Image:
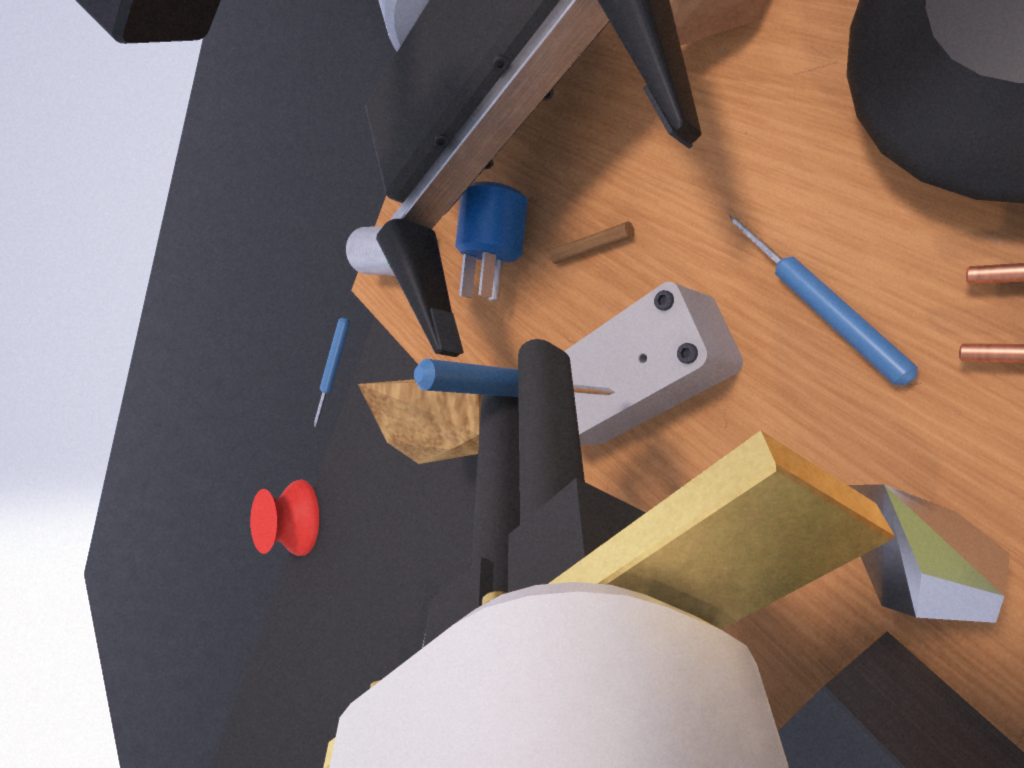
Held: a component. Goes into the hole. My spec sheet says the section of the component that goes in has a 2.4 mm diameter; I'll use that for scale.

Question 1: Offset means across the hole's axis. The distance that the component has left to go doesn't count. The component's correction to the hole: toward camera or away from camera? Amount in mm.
Toward camera, 2.0 mm.
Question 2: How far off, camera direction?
2.0 mm too far from the camera.
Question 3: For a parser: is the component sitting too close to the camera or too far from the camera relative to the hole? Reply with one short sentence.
It is too far from the camera.
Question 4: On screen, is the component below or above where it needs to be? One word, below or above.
below
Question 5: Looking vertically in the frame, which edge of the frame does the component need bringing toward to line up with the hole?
The top edge
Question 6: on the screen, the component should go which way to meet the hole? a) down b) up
b
